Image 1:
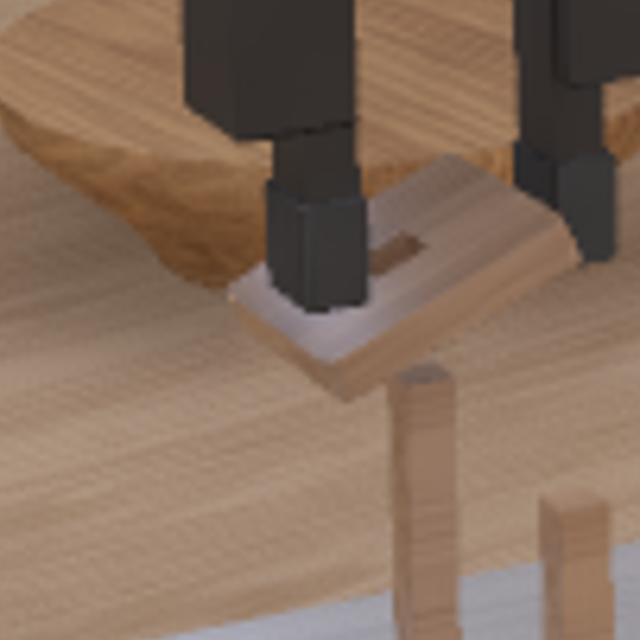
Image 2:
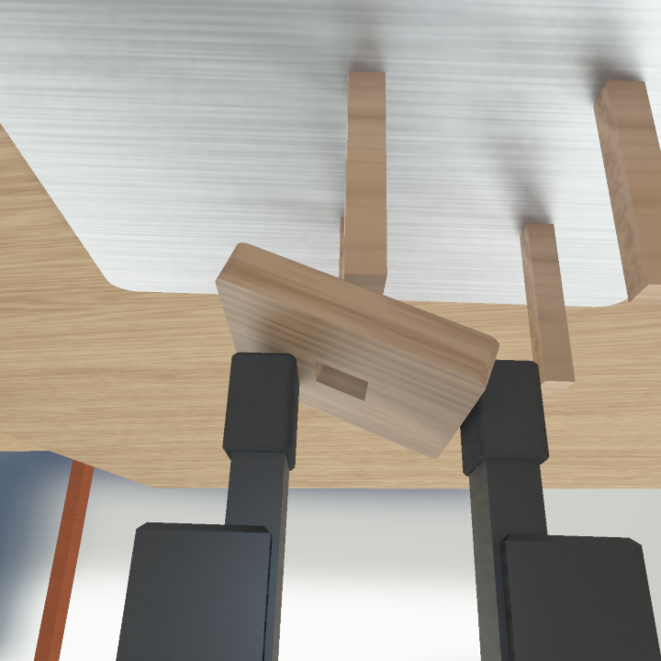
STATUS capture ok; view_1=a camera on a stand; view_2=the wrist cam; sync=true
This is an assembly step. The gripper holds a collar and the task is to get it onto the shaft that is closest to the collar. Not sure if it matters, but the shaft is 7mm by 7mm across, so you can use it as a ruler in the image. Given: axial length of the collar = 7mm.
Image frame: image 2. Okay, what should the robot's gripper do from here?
Tilt the collar's tail end 22 deg to the right and 4 deg further from the camera, pivoting on its leading end. Shift the collar 1 mm to the right and 1 mm further from the camera. Then slide it straight on.

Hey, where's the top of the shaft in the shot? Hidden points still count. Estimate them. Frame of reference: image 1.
[420, 373]

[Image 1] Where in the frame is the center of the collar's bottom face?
[409, 295]

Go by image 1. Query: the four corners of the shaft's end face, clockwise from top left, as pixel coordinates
[387, 369], [434, 361], [454, 377], [407, 386]

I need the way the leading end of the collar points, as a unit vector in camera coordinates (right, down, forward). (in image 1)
[0.37, 0.85, 0.38]

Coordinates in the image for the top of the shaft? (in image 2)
[364, 284]

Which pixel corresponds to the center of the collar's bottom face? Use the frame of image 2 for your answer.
[357, 346]

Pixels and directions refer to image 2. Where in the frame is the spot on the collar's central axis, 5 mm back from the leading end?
[344, 373]

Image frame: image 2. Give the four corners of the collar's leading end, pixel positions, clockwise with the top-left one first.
[235, 237], [504, 339], [448, 427], [260, 350]

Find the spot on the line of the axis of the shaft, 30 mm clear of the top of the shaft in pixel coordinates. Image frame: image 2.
[362, 465]

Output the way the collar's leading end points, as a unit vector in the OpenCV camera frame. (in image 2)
[0.40, -0.82, 0.41]

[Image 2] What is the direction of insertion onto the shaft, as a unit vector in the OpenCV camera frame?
[0.03, -0.92, 0.40]

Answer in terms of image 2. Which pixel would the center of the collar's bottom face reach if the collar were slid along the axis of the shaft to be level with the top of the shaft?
[357, 282]

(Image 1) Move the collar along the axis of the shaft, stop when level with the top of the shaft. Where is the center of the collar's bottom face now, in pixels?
[412, 374]
